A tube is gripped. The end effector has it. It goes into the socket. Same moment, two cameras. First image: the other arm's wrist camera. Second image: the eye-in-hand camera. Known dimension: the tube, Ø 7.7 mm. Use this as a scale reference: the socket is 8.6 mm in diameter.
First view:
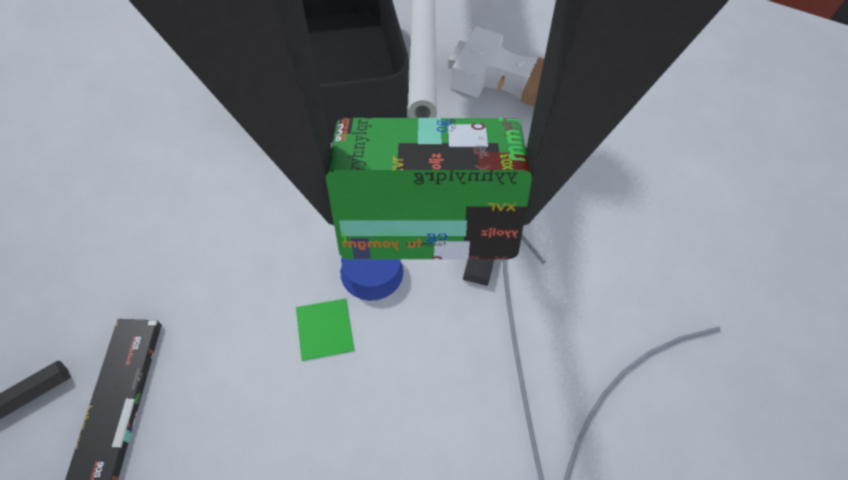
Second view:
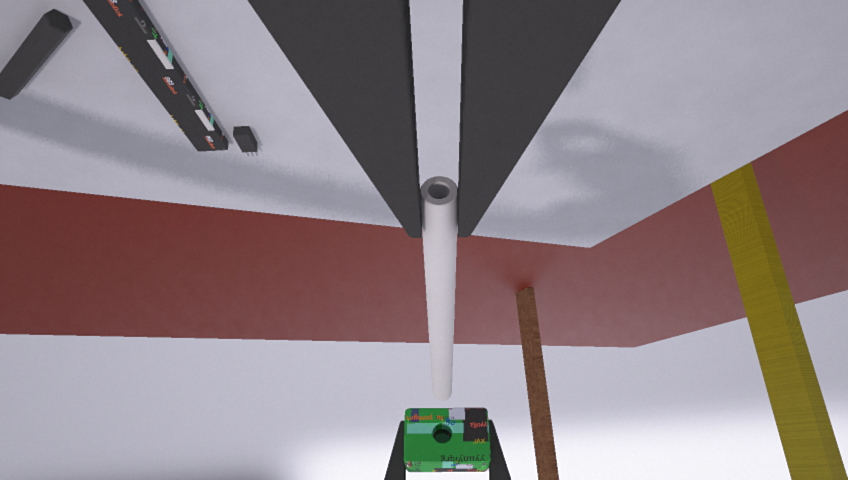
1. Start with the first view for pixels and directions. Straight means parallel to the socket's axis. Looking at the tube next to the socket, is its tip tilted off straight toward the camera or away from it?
Its tip is tilted off away from the camera.
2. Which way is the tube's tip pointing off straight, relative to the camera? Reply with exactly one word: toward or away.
away
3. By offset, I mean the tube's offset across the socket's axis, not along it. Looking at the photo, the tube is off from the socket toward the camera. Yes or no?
No
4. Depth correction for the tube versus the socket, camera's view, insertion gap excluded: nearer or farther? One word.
nearer
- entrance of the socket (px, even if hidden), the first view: [420, 165]
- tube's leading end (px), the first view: [422, 112]
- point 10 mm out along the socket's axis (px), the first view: [420, 138]
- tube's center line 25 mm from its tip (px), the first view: [423, 61]
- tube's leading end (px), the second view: [442, 391]
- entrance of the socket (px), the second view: [442, 432]
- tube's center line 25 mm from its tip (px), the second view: [441, 369]
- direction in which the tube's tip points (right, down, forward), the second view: [0.03, 0.54, 0.84]
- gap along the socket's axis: 31 mm
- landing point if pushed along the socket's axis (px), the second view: [442, 416]
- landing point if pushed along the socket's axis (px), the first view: [421, 191]
